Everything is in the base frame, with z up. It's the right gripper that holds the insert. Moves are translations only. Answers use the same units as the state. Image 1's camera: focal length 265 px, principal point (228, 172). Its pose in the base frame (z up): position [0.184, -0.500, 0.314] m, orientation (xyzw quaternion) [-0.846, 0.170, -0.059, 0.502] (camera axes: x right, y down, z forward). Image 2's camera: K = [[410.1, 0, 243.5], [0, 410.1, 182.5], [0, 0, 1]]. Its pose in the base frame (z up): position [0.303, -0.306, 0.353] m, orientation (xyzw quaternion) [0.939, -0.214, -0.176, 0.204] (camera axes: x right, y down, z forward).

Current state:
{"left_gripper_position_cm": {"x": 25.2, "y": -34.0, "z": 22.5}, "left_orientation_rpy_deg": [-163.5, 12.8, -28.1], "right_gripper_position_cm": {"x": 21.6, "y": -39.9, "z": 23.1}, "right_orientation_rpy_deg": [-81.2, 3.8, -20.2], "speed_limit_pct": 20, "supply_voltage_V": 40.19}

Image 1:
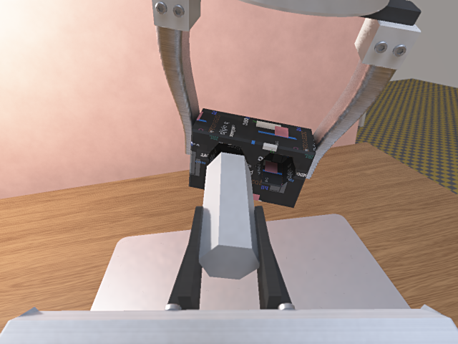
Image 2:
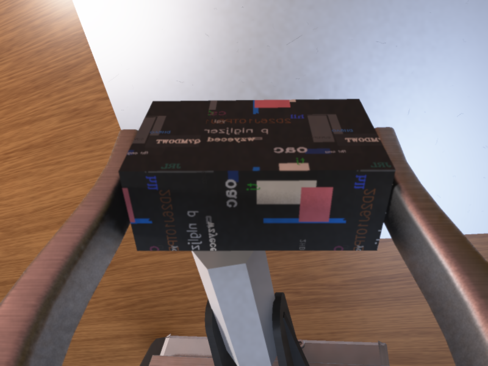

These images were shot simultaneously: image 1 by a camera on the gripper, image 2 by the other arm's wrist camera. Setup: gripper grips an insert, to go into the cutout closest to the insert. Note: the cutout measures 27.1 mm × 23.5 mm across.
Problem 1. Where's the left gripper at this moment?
{"x": 25.2, "y": -34.0, "z": 22.5}
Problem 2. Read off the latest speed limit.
20%
